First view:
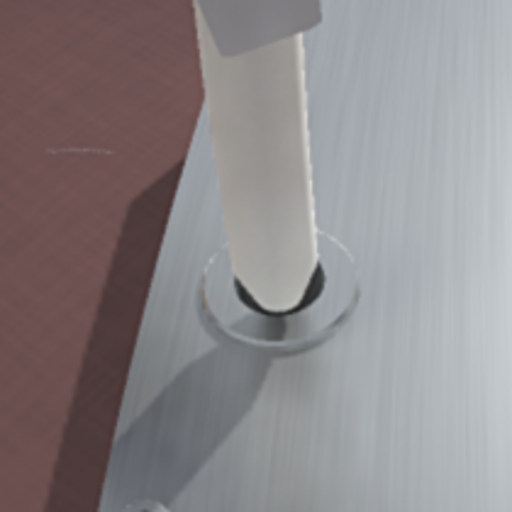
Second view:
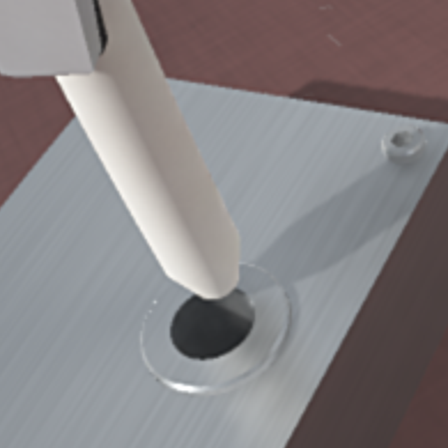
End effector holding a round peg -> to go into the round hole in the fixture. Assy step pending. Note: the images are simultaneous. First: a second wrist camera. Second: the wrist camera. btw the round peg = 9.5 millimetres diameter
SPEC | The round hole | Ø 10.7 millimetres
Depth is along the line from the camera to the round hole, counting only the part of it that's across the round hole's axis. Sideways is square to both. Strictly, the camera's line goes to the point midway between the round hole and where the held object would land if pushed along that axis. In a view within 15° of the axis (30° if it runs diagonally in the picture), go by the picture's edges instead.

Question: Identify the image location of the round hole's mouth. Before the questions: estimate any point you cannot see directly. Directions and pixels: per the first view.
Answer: [279, 280]
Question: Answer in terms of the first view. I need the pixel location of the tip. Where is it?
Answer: [278, 292]
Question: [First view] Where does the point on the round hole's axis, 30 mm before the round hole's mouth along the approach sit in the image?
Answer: [255, 71]
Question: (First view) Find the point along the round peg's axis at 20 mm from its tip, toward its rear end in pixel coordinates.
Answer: [262, 157]
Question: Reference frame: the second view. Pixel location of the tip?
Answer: [217, 280]
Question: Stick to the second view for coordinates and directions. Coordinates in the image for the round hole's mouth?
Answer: [212, 322]
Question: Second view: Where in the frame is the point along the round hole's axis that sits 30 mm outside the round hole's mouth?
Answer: [110, 139]
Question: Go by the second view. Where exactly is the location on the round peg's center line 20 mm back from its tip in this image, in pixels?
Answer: [154, 162]
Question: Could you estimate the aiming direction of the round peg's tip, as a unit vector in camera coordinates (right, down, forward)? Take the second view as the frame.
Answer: [0.17, 0.71, 0.69]
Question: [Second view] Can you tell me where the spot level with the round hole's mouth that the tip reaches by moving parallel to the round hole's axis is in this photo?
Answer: [224, 294]
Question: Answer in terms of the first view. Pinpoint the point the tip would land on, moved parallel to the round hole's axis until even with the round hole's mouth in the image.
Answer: [281, 308]
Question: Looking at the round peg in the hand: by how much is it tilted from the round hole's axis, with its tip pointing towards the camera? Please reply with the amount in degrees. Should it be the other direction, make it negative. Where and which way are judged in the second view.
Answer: 0
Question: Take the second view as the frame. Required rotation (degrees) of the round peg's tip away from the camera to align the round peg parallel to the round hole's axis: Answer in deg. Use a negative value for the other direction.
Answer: 0
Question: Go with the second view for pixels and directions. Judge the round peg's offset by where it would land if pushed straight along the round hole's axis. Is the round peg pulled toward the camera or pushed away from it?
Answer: pushed
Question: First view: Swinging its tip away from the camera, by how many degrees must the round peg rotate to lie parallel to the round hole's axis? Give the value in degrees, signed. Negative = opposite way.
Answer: 0
